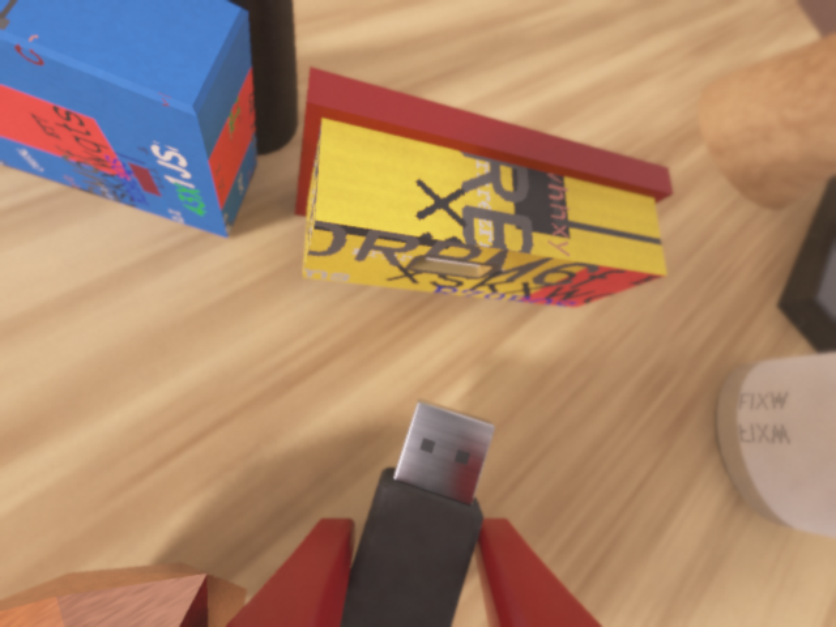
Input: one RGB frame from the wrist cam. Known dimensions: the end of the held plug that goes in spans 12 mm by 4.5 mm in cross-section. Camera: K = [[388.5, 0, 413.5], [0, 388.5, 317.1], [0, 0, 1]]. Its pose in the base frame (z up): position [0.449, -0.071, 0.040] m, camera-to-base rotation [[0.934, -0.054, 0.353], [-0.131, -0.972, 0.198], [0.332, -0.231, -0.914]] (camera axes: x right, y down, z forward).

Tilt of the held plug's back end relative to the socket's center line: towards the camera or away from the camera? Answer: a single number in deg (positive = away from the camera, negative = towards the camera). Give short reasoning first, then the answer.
If it were straight, the held plug would be seen about 89° from end-on
It's seen about 97° from end-on
Its back end leans 97 - 89 = 8° away from the camera, so its leading end points towards the camera
Answer: 8
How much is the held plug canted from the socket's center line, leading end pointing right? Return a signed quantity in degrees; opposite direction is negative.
19
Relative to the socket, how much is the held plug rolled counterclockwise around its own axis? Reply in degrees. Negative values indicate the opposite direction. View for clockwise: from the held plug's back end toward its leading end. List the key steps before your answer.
Across its leading end, its midline runs from [417, 398] to [493, 423]
Matched to the socket, that would run from [419, 401] to [488, 420]
So it's rolled about 19° counterclockwise
Answer: 19
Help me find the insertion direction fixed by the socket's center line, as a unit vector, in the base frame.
[0.14, 0.99, 0.00]
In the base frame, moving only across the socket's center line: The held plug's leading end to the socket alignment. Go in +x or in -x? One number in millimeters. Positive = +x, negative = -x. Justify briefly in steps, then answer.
Move right ≈ 0.1 mm, along [0.89, -0.13, 0.43]
Move away from the camera ≈ 0.0 mm, along [0.42, -0.06, -0.90]
x: 0.1 × 0.89 + 0.0 × 0.42 = 0.1 mm
Answer: 0.1
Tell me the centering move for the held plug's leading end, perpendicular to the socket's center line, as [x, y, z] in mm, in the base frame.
[0.0, 0.0, 0.0]
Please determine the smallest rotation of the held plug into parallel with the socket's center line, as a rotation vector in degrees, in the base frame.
[-15, 2, 14]
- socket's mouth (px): [452, 267]
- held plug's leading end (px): [455, 411]
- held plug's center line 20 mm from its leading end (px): [415, 541]
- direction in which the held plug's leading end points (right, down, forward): [0.30, -0.95, 0.07]
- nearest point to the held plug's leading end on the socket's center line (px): [455, 411]
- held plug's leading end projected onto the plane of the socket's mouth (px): [451, 267]
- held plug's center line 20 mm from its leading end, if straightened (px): [459, 558]
